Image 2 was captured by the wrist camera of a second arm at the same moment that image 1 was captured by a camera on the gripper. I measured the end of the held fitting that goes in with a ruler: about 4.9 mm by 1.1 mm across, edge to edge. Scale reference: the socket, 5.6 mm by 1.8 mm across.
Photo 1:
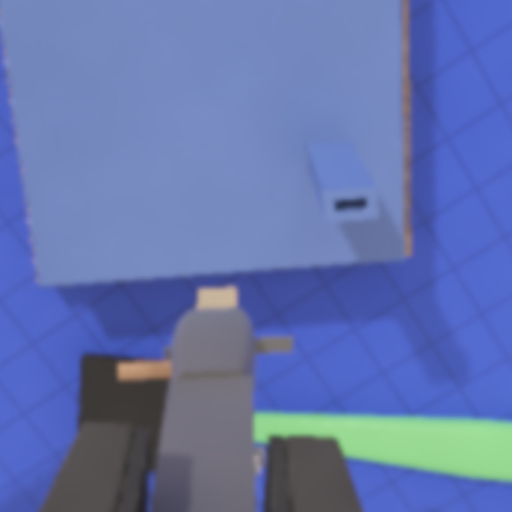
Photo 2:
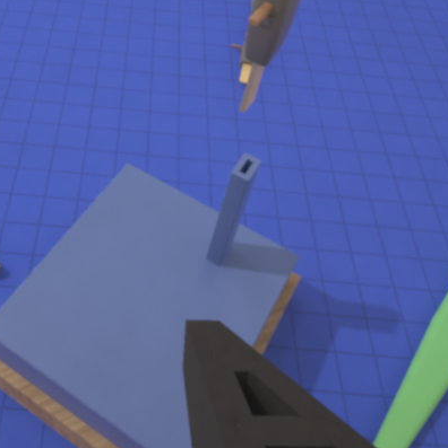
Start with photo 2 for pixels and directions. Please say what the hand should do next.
Move the held fitting 4.2 mm right and 21.1 mm away from the camera. Then push it straight in.
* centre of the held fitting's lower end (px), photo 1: (217, 292)
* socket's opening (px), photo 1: (350, 204)
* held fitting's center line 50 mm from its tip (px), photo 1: (208, 457)
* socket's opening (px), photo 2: (246, 166)
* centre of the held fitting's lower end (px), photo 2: (246, 105)
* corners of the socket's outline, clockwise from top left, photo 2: (247, 158), (253, 161), (245, 174), (239, 171)
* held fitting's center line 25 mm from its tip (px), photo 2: (275, 5)
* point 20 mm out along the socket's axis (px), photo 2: (262, 116)
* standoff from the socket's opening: 41.5 mm
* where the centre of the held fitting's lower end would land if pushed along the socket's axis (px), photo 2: (213, 219)
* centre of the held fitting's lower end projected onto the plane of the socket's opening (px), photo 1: (222, 218)
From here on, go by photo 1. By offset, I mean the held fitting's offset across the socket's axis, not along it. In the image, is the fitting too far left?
Yes
